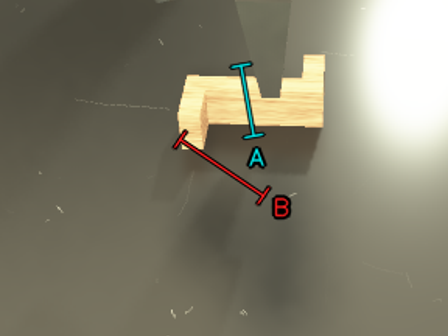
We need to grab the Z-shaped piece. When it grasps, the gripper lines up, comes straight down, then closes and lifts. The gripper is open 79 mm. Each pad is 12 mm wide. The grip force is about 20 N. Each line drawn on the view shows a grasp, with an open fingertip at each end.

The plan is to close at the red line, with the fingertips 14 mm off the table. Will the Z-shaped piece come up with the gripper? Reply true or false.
false
